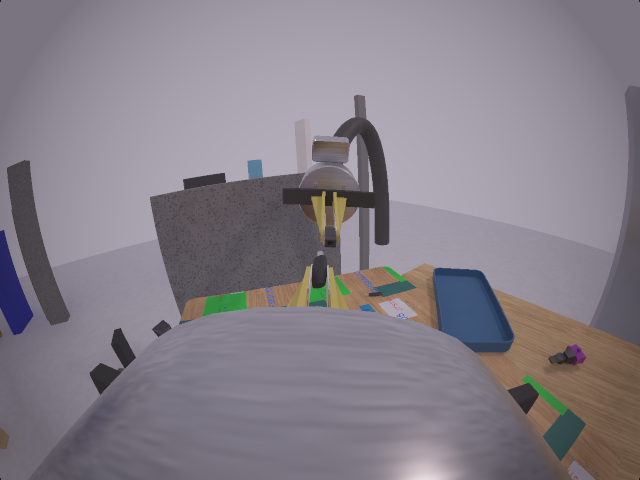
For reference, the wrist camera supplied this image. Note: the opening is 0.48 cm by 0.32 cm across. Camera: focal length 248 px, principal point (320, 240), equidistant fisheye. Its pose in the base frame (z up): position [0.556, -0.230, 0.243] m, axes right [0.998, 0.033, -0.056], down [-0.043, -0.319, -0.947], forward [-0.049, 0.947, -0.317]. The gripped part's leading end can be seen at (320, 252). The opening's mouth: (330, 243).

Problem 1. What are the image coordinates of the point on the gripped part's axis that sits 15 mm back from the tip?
(319, 268)
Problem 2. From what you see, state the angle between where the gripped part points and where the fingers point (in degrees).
27.3
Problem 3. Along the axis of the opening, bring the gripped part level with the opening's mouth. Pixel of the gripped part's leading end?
(320, 244)
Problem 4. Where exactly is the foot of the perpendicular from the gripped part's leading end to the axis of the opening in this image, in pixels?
(330, 251)
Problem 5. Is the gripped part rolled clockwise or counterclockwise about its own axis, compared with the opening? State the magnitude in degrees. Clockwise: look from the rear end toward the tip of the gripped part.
Hard to tell from this view: probably between 3.0° clockwise and 40.0° counterclockwise. I'd look again from closer, or from another side.
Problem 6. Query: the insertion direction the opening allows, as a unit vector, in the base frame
[0.00, 0.99, 0.12]
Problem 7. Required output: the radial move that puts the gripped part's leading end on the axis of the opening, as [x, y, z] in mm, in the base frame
[7.1, -0.1, 0.6]
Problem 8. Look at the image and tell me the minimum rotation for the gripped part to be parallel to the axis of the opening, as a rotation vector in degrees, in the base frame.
[-14, 0, 1]
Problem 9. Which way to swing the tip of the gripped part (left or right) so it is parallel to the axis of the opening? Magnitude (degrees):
0.4° left
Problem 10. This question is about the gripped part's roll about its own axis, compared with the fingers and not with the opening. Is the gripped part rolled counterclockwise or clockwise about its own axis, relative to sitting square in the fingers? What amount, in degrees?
Can't tell exactly from this view: probably between 1.0° counterclockwise and 44.0° counterclockwise. A closer look or another angle would help.
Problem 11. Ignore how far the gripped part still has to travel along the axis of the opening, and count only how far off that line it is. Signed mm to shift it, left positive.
-7.1 mm
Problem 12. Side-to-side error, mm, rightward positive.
-7.1 mm
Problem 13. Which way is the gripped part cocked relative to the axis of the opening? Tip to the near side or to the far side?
near side
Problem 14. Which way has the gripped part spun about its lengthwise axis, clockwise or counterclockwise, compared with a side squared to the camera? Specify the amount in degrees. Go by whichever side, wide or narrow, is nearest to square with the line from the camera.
Unclear from this view: somewhere between 7.0° clockwise and 35.0° counterclockwise. I'd look again from closer, or from another side.
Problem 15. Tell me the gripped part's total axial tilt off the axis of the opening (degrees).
13.8
